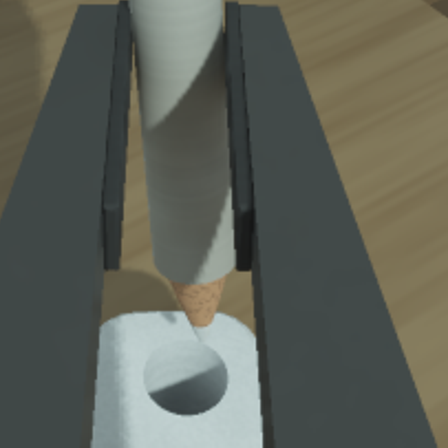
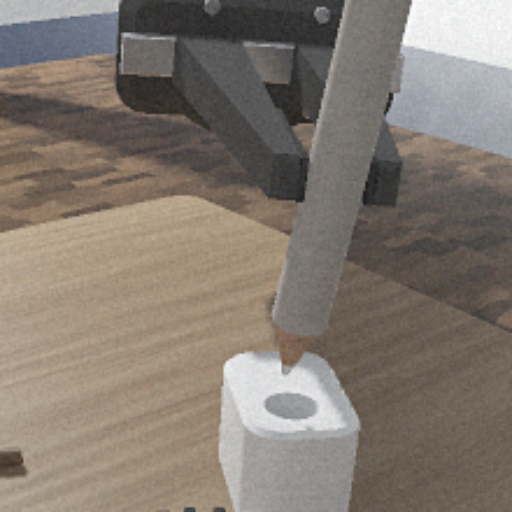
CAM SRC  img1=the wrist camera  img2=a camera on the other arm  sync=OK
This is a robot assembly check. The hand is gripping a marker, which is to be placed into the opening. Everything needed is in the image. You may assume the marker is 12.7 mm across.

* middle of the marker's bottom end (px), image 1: [202, 339]
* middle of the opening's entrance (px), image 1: [185, 376]
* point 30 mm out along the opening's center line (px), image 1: [194, 235]
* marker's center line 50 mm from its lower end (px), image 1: [179, 46]
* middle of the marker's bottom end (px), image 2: [285, 374]
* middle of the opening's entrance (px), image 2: [291, 405]
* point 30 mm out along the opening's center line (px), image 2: [302, 289]
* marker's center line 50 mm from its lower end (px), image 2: [333, 184]
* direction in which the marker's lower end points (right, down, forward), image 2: [-0.16, 0.83, 0.54]
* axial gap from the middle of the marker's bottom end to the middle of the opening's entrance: 8.4 mm
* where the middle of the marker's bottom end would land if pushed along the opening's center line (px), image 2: [282, 406]
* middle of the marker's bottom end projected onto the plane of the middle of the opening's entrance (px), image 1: [200, 376]

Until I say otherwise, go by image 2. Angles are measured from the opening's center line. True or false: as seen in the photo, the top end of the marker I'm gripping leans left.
False

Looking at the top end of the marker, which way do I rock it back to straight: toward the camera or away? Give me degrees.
Away from the camera, 8°

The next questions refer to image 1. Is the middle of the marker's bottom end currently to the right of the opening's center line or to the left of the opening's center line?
right

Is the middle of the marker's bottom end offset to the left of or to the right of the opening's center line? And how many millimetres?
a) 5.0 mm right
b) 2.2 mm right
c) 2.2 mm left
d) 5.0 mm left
b

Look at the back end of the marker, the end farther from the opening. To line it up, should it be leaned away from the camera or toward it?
Toward it

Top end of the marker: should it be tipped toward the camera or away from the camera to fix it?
toward
